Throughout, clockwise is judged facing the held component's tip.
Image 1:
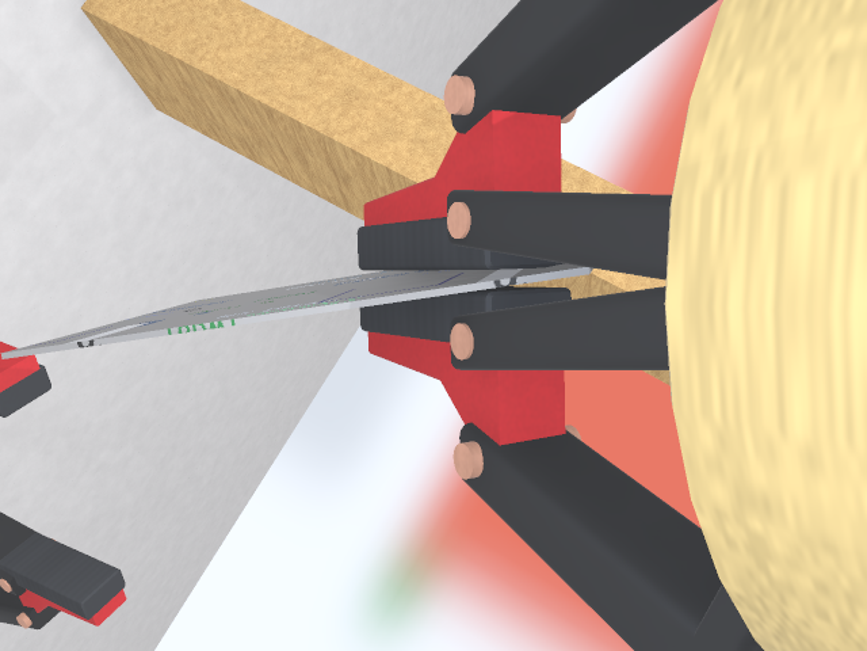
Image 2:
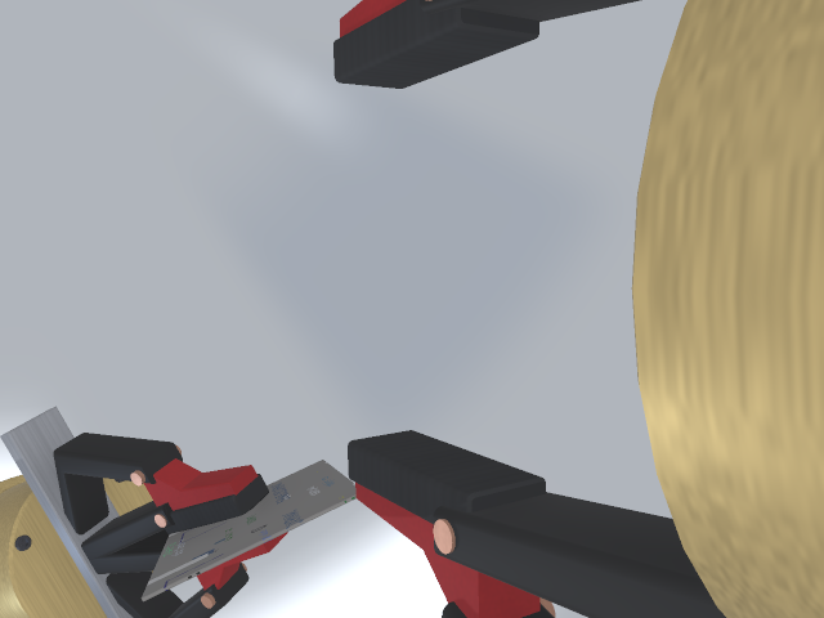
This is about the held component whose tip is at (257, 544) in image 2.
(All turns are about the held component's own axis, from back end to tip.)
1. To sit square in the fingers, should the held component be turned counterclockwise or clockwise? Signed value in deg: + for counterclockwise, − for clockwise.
+5.2
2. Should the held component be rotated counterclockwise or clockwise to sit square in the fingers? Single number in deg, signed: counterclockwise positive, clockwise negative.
+5.2
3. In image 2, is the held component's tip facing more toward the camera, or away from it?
Toward
